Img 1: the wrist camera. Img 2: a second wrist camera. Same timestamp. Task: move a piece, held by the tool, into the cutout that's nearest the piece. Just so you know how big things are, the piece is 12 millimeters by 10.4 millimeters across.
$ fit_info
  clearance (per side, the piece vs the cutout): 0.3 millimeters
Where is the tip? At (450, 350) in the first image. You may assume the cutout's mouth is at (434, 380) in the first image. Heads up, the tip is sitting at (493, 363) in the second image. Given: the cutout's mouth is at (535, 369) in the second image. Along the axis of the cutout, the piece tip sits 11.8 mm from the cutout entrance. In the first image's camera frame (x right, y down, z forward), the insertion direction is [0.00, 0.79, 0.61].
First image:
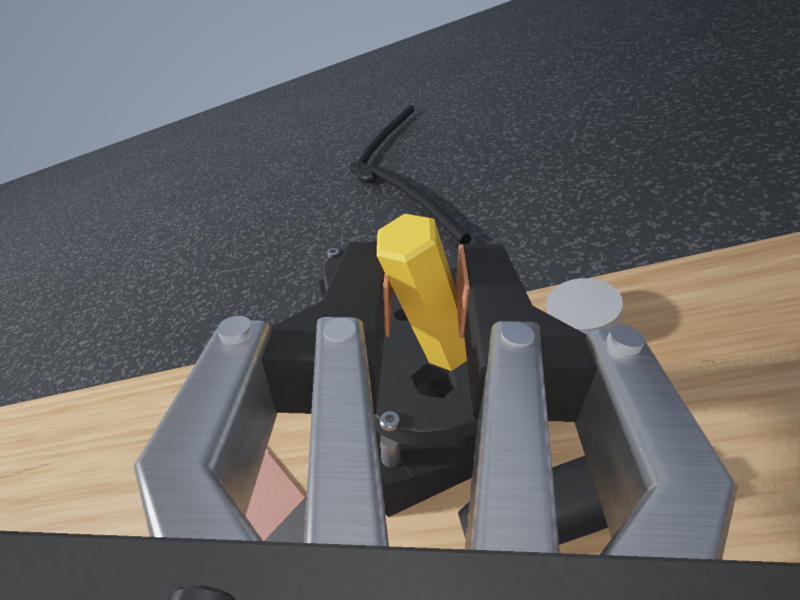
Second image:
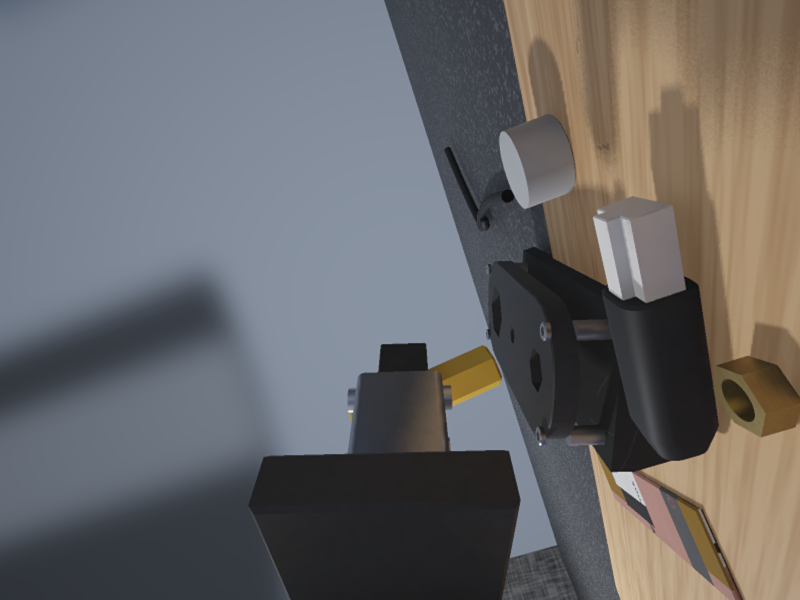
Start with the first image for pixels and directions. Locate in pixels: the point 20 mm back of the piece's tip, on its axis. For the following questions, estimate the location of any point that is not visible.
(431, 302)
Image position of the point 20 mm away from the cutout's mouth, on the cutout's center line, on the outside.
(438, 322)
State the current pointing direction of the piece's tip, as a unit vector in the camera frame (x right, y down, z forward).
[0.28, 0.59, 0.76]
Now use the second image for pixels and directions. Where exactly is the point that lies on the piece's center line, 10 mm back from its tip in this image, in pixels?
(460, 379)
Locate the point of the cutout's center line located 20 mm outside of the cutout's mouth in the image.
(462, 371)
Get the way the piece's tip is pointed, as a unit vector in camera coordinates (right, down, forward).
[0.92, -0.40, 0.03]
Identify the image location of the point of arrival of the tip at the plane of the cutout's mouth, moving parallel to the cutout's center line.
(538, 362)
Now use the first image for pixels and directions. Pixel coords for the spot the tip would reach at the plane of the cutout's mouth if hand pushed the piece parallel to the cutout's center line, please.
(447, 383)
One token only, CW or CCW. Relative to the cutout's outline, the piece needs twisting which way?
CCW
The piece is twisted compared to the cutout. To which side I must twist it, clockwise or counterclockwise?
Counterclockwise
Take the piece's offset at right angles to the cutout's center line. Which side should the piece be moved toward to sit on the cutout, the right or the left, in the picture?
left
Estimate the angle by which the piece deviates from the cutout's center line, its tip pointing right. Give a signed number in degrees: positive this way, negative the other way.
14
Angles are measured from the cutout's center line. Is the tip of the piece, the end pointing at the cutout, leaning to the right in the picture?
Yes
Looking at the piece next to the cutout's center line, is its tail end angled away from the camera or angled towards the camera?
towards
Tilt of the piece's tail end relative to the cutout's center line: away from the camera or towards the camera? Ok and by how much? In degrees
17° towards
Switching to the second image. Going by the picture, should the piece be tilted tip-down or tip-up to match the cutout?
tip-down
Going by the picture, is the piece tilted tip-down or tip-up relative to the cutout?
tip-up
